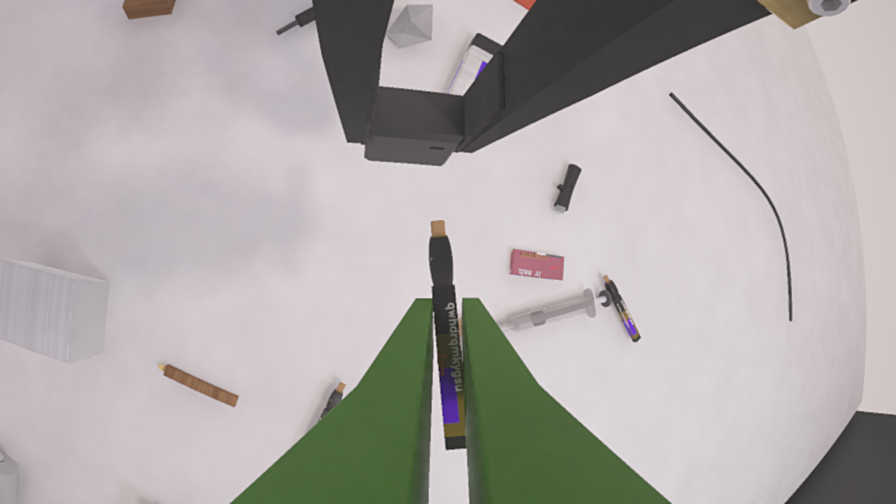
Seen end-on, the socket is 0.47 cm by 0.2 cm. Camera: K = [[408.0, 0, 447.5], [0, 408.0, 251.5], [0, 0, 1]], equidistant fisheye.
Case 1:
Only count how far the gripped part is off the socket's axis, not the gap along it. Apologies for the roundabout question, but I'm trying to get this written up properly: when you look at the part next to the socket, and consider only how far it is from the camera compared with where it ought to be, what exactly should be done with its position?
Move it farther from the camera

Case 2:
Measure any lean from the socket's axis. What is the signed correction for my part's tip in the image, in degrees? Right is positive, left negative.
5°

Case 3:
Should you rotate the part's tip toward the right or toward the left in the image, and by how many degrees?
Toward the right, 5°

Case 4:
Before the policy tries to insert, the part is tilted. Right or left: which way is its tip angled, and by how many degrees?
Left, 5 degrees

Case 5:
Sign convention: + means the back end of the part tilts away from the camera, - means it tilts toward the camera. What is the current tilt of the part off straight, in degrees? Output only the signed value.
-9

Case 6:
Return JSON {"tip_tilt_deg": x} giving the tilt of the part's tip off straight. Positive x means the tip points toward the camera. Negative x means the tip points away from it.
{"tip_tilt_deg": -9}
